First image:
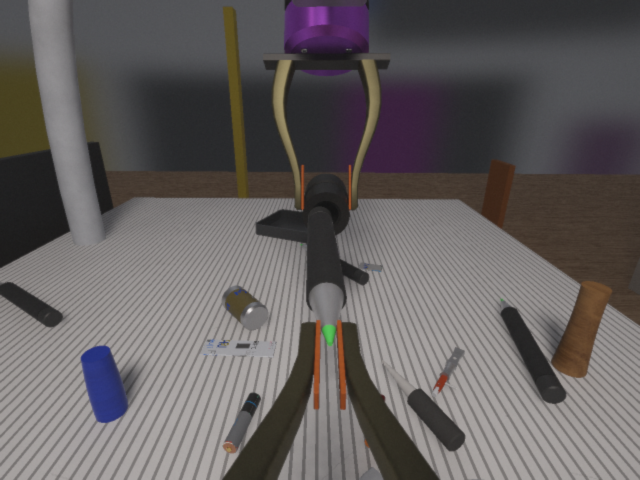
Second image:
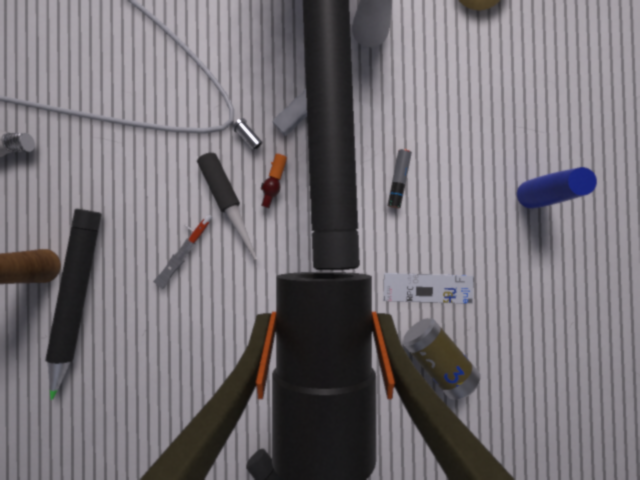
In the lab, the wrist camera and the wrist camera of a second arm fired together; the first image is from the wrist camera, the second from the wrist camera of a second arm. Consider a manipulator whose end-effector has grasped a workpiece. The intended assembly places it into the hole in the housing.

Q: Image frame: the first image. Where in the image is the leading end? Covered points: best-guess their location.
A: (319, 217)
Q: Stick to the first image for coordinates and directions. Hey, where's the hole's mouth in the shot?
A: (326, 215)
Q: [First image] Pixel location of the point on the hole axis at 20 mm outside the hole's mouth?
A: (326, 224)
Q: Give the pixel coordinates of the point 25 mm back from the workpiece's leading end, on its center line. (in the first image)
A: (320, 228)
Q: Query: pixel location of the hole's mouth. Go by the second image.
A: (323, 275)
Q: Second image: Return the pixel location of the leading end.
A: (336, 268)
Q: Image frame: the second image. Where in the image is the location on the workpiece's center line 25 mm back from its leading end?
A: (333, 202)
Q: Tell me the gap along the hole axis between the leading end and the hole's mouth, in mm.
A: 2.5
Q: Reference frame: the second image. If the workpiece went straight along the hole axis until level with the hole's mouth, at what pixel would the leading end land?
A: (336, 275)
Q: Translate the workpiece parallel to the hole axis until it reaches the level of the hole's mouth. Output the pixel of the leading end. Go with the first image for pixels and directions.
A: (319, 216)
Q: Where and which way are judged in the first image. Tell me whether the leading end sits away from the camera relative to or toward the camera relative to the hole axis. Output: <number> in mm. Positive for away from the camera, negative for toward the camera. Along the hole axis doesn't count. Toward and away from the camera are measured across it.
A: +1.1
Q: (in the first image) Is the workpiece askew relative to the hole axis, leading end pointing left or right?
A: Left
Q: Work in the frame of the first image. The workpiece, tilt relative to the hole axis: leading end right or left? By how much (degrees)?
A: 2° left
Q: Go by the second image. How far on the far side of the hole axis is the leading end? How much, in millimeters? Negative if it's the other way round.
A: +1.1
